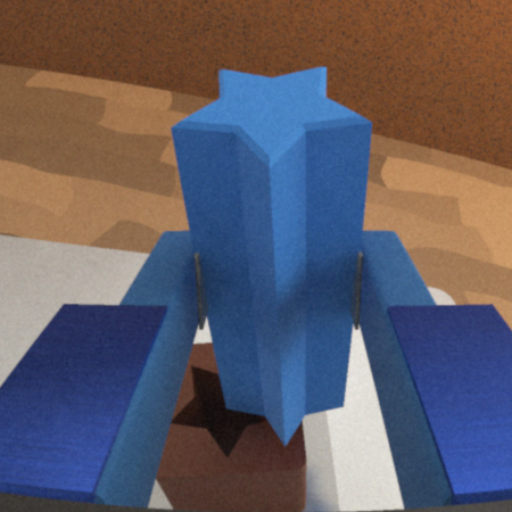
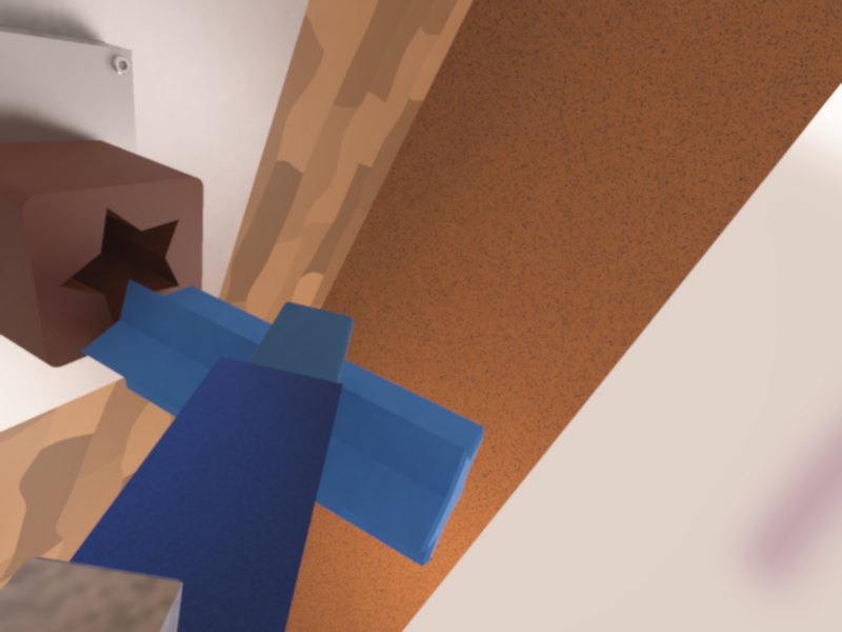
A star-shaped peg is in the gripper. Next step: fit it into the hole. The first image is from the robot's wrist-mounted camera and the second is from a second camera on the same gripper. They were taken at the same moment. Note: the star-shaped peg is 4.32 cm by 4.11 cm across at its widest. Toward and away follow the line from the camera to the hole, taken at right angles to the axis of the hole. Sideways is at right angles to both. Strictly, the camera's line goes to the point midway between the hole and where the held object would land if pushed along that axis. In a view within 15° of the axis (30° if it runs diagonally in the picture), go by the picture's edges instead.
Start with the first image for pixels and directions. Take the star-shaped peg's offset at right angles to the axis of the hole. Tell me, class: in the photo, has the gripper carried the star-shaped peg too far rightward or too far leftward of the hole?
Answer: It has carried it too far rightward.
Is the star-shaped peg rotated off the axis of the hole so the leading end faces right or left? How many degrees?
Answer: 0.0°
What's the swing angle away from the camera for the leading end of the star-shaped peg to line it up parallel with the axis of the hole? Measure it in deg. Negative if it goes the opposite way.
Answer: 0.0
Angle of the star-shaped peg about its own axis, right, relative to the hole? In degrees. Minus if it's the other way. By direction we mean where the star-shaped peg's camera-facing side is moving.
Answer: -4.6
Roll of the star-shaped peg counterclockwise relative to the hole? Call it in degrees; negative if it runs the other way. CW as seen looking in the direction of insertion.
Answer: -4.6
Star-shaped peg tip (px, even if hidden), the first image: [285, 393]
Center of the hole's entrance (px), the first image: [225, 403]
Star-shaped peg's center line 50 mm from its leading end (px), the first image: [281, 312]
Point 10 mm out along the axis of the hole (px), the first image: [222, 390]
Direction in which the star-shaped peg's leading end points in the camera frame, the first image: [0.03, 0.70, 0.72]
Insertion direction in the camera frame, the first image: [0.03, 0.70, 0.72]
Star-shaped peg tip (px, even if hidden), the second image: [144, 328]
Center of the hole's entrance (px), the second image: [132, 266]
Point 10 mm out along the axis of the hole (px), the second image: [153, 276]
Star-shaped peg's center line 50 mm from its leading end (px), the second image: [251, 387]
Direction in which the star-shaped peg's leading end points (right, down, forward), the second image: [-0.88, -0.37, 0.30]
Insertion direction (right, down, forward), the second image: [-0.88, -0.37, 0.30]
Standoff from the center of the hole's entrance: 4.9 mm
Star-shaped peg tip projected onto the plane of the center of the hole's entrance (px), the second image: [134, 323]
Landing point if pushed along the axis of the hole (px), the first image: [285, 400]
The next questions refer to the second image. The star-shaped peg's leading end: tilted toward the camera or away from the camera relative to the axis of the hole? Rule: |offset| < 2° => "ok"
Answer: ok
